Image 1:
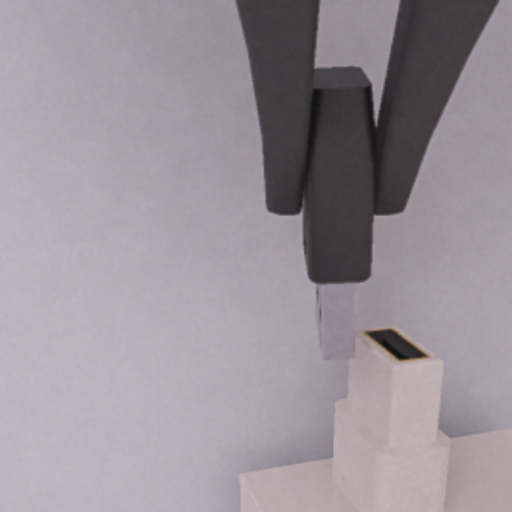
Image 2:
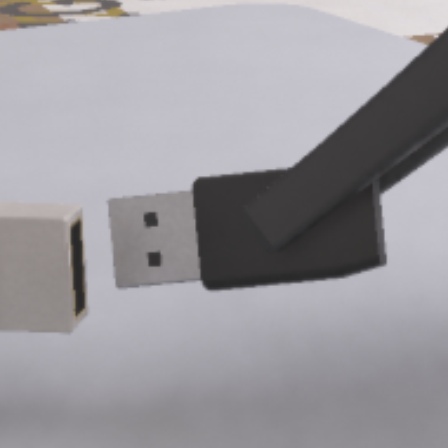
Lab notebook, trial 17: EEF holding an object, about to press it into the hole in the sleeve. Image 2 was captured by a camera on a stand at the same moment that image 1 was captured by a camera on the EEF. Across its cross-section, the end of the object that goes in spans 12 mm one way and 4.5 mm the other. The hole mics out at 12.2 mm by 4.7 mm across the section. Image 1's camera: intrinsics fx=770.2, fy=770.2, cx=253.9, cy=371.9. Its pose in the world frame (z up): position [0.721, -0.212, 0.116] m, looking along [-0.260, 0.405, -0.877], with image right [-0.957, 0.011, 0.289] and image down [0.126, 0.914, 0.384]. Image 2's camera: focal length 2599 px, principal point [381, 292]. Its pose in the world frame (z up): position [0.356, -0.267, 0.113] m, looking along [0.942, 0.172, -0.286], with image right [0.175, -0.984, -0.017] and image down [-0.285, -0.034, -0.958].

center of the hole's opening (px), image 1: [395, 344]
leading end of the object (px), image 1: [334, 339]
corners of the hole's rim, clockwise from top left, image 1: [363, 332], [391, 328], [429, 357], [399, 361]
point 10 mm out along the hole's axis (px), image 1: [399, 279]
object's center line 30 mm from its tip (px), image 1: [336, 127]
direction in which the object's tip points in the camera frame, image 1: [0.05, 0.85, 0.52]
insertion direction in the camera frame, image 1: [0.01, 0.91, 0.40]
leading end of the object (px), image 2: [115, 244]
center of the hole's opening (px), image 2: [77, 268]
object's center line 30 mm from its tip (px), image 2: [335, 221]
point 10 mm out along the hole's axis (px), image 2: [151, 270]
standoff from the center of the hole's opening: 2.3 mm
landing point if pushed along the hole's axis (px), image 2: [98, 243]
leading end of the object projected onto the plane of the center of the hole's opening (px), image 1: [334, 353]
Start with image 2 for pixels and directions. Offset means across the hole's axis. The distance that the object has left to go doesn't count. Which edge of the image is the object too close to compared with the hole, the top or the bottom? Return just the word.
top
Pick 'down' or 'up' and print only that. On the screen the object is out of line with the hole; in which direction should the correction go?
down
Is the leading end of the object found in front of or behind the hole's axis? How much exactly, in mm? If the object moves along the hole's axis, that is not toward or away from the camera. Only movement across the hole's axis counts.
behind, 9.5 mm
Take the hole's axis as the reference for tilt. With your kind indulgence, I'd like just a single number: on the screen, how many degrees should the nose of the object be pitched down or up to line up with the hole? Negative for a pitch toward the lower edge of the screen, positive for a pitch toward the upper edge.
+8°
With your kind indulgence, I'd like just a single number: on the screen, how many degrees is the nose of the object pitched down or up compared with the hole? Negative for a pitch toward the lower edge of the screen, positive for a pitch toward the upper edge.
-8°
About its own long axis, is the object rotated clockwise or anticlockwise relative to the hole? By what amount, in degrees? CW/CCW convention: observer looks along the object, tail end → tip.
clockwise, 17°
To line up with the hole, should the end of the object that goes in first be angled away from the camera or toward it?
away
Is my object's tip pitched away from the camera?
No.
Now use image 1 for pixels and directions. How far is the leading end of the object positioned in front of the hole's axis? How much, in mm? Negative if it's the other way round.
4.9
